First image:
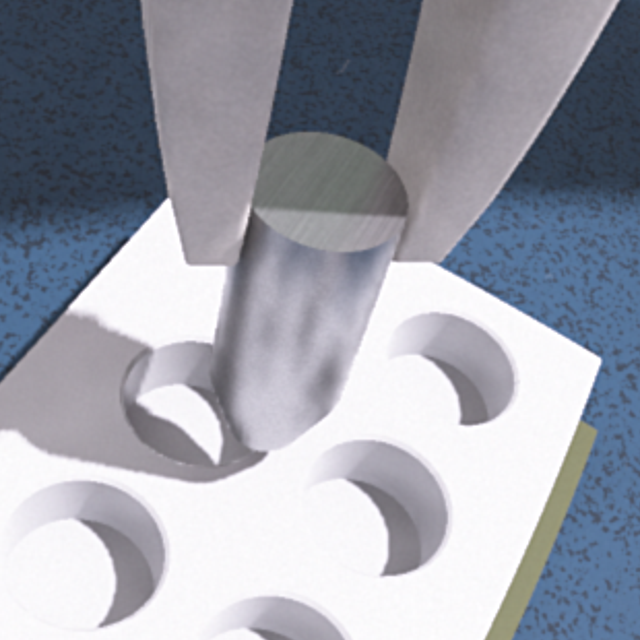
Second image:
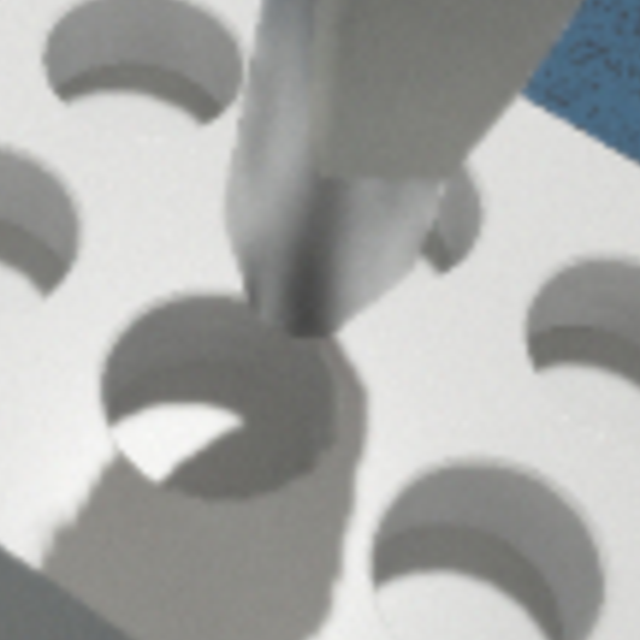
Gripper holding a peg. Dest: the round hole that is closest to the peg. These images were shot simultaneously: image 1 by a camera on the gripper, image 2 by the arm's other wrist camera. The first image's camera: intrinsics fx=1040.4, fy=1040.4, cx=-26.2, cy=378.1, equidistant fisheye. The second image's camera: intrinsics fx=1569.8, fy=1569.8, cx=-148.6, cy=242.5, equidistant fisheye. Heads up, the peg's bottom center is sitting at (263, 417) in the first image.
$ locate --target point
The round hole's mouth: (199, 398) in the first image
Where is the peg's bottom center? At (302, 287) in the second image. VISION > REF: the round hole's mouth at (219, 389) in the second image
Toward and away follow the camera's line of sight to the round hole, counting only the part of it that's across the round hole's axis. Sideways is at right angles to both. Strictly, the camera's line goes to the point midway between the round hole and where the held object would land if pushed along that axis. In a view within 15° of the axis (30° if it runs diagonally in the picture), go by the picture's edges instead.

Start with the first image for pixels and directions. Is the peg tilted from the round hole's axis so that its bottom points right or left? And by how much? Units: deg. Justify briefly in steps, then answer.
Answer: Bottom at (263, 417)
50 mm back along its center line: (324, 196)
If it were straight, that would be at (337, 197)
The difference has a component of 13.2 px left
At about 7.91 px/mm, that's 13.2 / 7.91 = 1.7 mm
Its top leans asin(1.7 / 50) = 2° that way, so its bottom points right
So: 2 deg right

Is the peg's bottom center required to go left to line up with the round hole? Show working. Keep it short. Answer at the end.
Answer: Bottom at (263, 417), round hole at (199, 398)
Gap along the axis ≈ 7.1 mm
Pushed straight in, it lands at (255, 440)
Its miss has a component of 66.3 px right
Scale that way ≈ 5.85 px/mm
Offset = 66.3 / 5.85 = 11.3 mm
So: Yes

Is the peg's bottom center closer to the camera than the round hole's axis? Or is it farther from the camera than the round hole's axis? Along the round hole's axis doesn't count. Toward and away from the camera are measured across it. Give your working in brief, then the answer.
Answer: The first image: bottom at (263, 417), round hole at (199, 398)
The second image: bottom at (302, 287), round hole at (219, 389)
Let g be the gap along the axis, d the offset away from the first image's camera, and s the offset to the right in the first image
s ≈ 11.3 mm
In the first image it looks -0.3 mm out along the axis: 0.58 g + 0.81 d - 0.04 s = -0.3
In the second image it looks 6.3 mm across the axis (right is positive): -0.99 d + 0.13 s = 6.3
Solving: g = 7.1 mm, d = -4.9 mm
So: Closer
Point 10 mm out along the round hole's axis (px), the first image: (208, 363)
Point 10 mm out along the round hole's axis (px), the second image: (232, 337)
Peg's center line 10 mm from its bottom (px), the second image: (318, 233)
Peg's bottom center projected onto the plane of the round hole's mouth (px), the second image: (292, 325)

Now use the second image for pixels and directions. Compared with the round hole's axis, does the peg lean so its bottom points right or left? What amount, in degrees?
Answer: 1 deg left

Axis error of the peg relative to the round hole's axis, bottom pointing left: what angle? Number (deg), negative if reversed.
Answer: 1

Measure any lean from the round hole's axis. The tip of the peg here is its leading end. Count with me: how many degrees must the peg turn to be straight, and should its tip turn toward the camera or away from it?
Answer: 2 degrees, toward the camera.
